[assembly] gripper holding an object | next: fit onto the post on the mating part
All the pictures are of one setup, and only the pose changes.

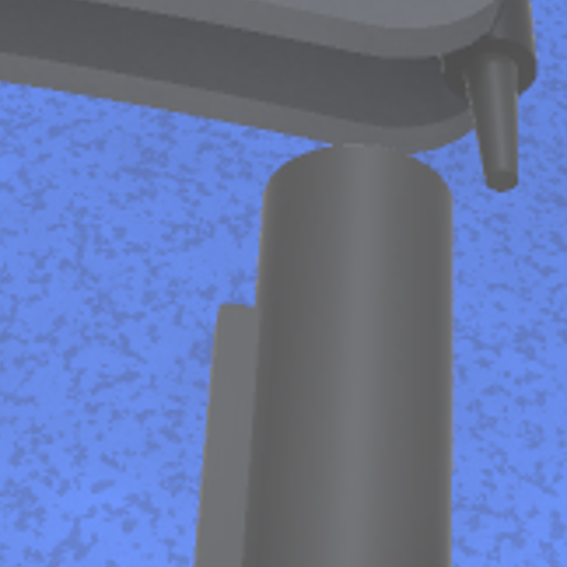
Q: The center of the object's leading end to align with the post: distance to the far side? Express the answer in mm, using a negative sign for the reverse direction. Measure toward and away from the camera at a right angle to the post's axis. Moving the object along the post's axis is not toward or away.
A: 2.1
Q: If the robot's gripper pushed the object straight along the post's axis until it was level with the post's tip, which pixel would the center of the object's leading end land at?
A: (357, 167)
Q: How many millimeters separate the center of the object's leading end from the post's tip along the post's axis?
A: 3.0 mm

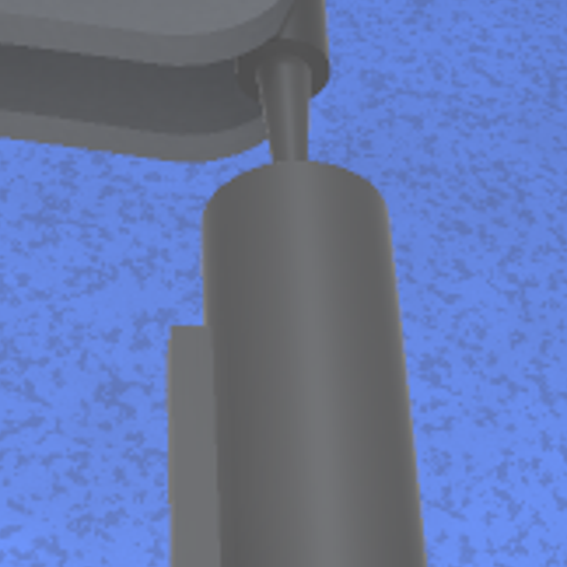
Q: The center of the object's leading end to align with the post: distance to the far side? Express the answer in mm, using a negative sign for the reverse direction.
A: 0.0
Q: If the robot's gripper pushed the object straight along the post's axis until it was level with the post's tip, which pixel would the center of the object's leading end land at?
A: (291, 178)
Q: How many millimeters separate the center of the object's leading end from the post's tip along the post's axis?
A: 3.8 mm

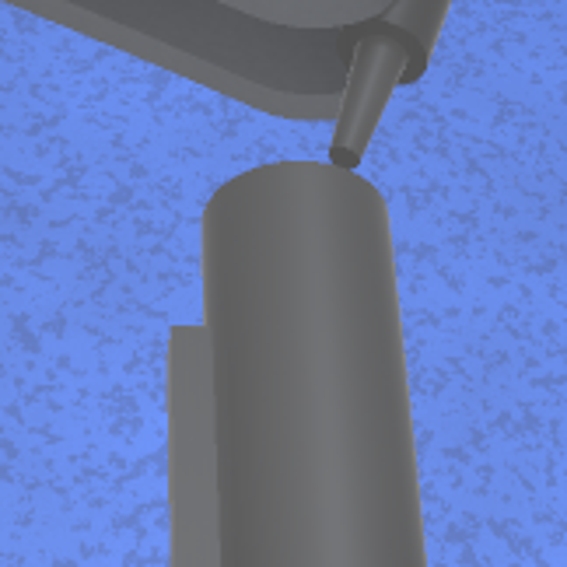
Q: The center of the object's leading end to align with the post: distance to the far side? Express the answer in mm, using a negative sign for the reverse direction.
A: -0.3
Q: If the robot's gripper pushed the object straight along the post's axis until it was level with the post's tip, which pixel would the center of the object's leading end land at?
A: (320, 152)
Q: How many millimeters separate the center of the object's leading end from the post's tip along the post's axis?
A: 6.3 mm

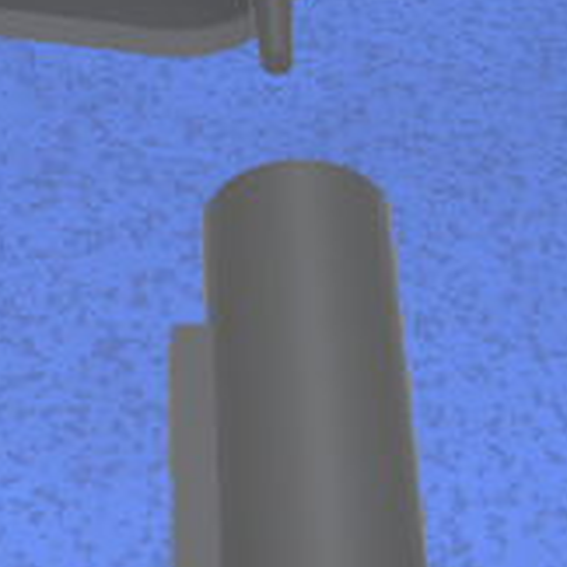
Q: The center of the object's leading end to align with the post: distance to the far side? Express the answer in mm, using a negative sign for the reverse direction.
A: 0.2
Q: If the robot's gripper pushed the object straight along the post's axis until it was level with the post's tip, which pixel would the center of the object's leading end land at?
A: (283, 62)
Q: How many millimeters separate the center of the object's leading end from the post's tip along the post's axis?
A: 15.2 mm

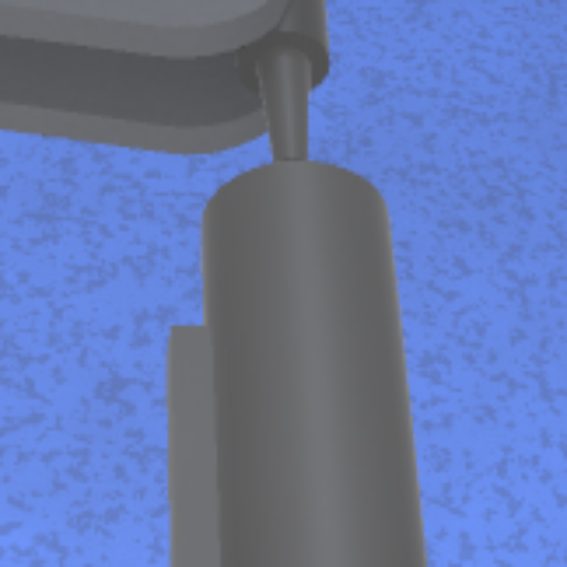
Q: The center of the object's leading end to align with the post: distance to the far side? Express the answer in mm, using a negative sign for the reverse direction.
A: -0.1
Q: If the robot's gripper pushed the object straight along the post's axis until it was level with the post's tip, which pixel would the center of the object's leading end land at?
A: (290, 170)
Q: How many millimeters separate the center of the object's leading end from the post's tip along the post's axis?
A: 4.6 mm

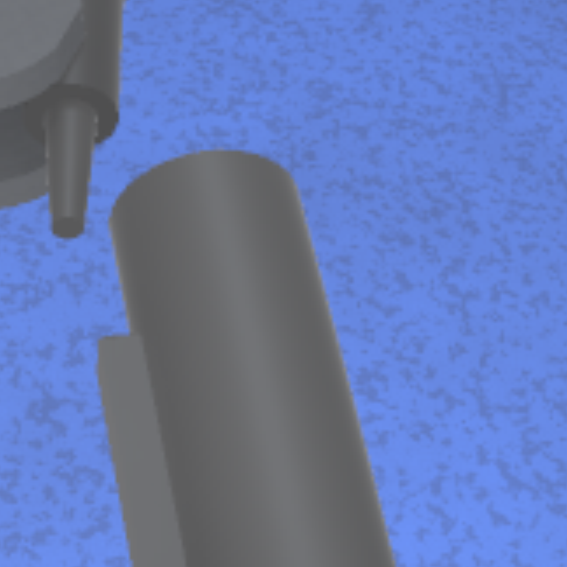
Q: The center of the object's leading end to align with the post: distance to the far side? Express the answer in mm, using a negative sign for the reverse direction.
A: 3.0
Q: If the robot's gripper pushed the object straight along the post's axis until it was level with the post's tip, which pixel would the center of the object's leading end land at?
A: (202, 196)
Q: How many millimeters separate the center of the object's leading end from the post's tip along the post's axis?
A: 1.1 mm

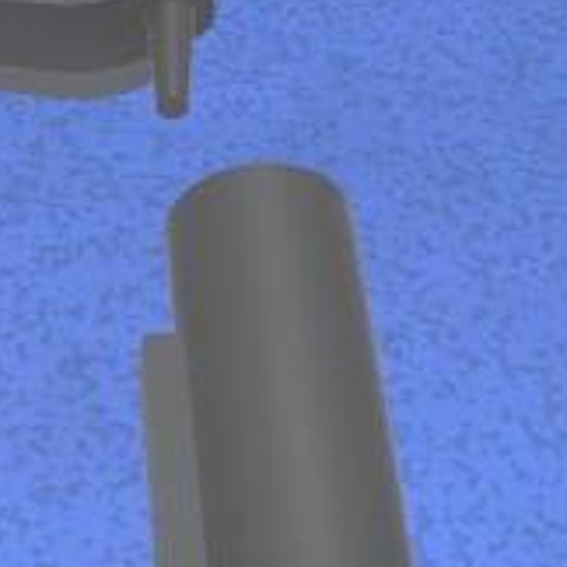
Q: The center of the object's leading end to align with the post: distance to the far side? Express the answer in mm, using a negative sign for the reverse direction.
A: 0.5
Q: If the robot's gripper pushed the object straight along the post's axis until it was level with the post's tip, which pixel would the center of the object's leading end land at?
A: (250, 100)
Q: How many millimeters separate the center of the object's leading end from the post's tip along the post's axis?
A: 11.7 mm

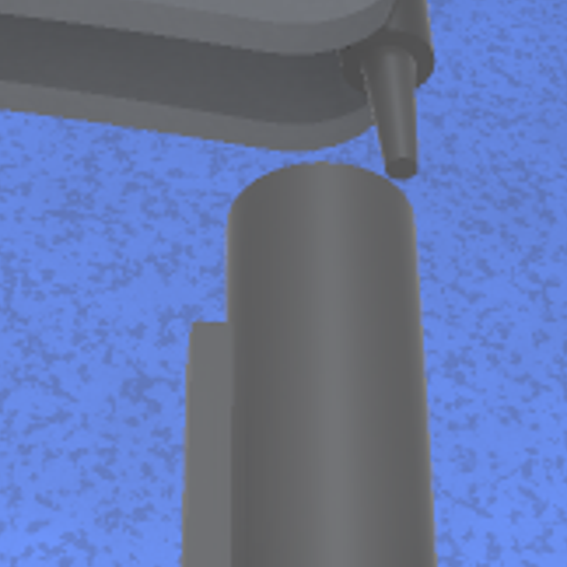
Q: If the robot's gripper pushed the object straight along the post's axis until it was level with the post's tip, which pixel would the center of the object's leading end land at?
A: (316, 175)
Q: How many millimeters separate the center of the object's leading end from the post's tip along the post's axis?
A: 4.3 mm
